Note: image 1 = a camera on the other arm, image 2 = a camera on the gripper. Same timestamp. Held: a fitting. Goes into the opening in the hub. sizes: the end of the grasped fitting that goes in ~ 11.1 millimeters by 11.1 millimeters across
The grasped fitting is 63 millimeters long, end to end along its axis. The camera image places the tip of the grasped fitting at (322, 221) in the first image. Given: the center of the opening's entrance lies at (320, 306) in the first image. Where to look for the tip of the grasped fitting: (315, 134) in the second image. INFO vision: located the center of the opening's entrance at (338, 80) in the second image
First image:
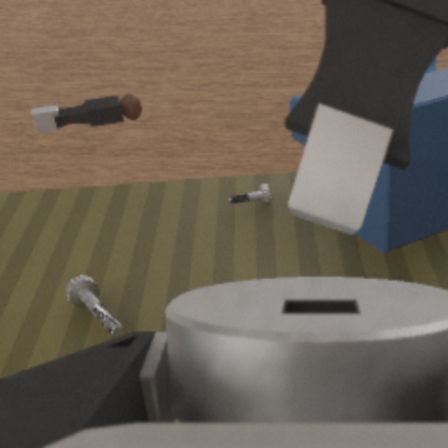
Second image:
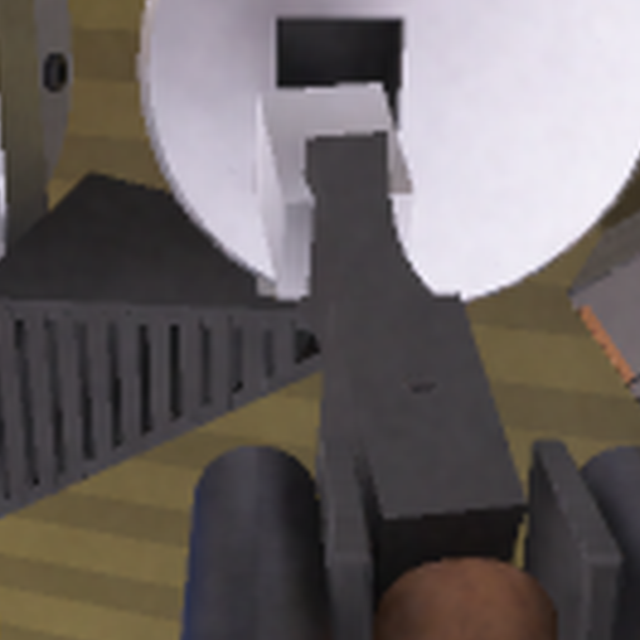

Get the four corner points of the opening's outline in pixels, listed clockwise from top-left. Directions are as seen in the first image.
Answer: (287, 300), (354, 300), (358, 313), (283, 313)
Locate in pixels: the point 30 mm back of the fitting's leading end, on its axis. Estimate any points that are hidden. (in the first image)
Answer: (385, 22)
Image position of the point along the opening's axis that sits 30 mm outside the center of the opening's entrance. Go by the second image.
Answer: (354, 207)
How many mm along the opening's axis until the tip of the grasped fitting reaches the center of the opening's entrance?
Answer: 14 mm
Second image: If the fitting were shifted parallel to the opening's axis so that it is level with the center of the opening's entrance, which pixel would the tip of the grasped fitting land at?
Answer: (311, 82)
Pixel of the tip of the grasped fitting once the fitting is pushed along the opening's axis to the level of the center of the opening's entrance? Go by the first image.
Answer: (322, 309)
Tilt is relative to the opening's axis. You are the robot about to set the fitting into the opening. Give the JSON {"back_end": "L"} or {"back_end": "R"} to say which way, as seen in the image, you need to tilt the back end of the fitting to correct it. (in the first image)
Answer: {"back_end": "L"}
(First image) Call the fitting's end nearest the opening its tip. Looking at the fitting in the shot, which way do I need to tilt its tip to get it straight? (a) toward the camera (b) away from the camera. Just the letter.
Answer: b
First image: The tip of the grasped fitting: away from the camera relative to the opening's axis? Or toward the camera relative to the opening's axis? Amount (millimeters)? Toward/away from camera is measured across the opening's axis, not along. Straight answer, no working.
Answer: toward, 3 mm
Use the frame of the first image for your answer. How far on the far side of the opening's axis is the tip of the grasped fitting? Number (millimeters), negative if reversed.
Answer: -3
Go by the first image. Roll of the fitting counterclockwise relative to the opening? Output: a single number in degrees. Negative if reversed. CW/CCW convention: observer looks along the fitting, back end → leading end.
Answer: 0
